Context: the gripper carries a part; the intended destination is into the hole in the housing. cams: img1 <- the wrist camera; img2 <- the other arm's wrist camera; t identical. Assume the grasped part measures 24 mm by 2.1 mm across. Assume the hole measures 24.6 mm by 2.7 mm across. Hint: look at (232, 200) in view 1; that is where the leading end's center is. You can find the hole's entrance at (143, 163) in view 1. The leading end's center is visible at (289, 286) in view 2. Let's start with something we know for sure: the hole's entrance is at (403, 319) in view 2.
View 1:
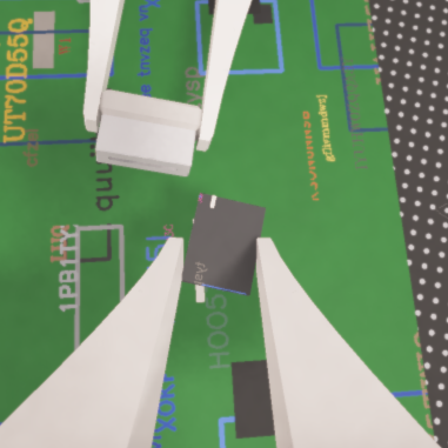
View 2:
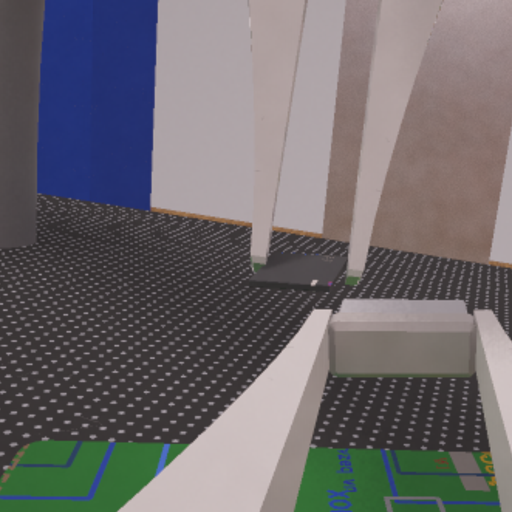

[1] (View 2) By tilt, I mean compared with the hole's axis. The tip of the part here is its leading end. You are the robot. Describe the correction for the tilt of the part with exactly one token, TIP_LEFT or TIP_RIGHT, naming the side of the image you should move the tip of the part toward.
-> TIP_RIGHT
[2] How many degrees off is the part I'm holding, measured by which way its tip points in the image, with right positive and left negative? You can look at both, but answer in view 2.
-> -5°
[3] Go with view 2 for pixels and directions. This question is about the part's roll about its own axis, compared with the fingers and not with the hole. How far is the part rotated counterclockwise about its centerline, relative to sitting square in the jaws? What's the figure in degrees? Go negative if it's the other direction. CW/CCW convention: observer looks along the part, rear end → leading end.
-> -8
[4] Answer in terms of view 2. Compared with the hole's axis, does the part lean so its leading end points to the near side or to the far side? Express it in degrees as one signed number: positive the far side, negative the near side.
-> 1
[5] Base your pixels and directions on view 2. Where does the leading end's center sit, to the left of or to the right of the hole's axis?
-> left
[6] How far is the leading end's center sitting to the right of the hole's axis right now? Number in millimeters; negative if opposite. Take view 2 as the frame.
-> -33.7
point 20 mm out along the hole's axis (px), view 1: (134, 216)
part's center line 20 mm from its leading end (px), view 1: (222, 254)
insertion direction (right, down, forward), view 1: [0.10, -0.95, 0.30]
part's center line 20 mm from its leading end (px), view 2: (304, 267)
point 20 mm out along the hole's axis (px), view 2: (404, 297)
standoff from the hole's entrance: 10.7 mm
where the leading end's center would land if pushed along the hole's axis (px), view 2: (283, 297)
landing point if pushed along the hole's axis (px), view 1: (235, 173)
